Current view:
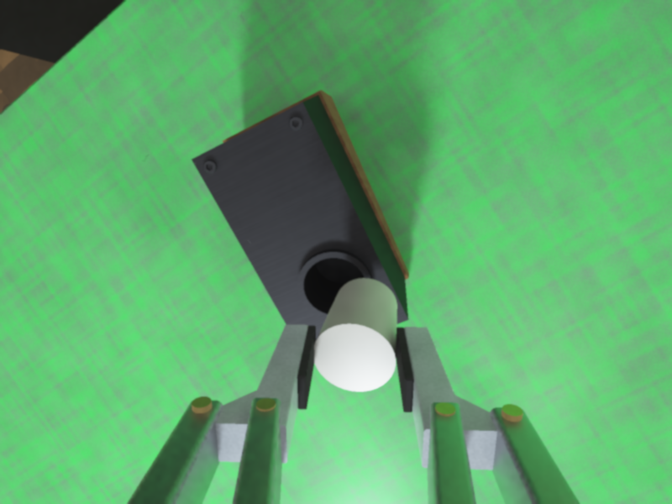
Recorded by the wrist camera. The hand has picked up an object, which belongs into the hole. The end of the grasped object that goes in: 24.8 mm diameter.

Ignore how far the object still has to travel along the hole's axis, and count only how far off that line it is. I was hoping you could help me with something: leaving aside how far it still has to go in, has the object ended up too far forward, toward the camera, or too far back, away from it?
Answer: forward
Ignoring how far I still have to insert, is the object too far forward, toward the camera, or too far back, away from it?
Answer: It's too far forward.
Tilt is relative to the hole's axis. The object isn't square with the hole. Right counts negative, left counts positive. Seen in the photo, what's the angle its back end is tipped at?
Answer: 4°
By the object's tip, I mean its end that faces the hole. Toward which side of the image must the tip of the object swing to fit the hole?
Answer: Left
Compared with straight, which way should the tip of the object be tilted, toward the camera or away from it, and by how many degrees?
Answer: Away from the camera, 6°
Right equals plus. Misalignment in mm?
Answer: 13.1 mm
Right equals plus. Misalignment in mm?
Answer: 13.1 mm
